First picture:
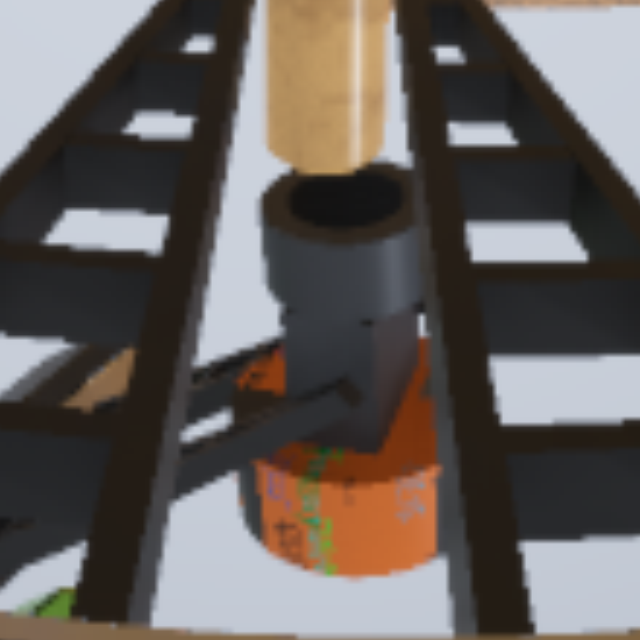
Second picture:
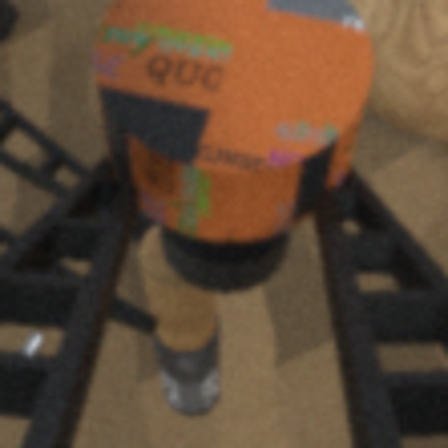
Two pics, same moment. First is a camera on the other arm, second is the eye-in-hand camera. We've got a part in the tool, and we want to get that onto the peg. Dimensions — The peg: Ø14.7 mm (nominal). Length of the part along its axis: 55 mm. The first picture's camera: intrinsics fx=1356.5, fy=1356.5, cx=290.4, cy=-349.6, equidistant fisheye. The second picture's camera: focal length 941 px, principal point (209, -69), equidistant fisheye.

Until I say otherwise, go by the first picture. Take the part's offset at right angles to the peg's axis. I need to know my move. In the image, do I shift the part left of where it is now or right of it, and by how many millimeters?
Left of it, 2.8 mm

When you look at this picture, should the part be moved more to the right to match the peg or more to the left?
left

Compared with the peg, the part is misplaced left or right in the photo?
Right

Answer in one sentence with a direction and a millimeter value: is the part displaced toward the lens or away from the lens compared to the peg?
It is displaced 9.0 mm away from the lens.

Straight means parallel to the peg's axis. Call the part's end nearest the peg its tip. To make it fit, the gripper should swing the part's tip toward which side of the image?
Right

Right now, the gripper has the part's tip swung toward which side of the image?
Left
